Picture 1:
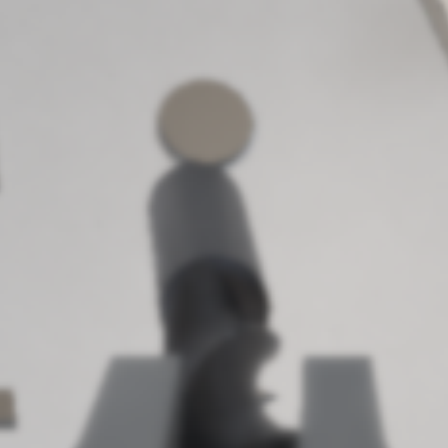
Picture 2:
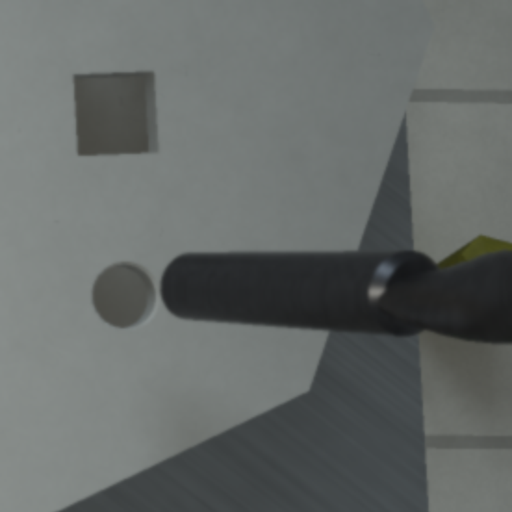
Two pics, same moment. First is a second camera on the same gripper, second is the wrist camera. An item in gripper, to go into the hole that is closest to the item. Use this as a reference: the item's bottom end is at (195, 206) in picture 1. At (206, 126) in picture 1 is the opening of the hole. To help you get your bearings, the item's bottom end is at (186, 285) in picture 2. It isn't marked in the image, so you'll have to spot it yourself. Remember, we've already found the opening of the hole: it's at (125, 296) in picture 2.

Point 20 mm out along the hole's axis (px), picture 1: (193, 212)
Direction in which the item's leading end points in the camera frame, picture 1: [-0.10, -0.28, 0.95]
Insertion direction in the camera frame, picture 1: [0.00, -0.40, 0.92]
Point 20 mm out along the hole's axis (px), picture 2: (216, 283)
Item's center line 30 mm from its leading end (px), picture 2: (415, 293)
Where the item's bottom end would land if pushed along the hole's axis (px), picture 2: (117, 295)
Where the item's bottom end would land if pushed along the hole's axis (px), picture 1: (205, 138)

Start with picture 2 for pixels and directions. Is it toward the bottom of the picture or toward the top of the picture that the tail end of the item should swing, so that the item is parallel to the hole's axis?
Up

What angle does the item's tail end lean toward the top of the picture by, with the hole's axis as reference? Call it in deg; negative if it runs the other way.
-7

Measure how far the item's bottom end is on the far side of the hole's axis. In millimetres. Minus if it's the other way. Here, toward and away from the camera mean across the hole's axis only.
-1

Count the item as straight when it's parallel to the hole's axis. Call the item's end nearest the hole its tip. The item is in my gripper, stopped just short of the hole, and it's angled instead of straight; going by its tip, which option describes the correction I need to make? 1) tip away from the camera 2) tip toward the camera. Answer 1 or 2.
1

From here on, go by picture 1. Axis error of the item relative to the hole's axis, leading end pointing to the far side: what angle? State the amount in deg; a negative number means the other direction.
8

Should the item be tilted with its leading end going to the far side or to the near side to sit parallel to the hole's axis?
Near side
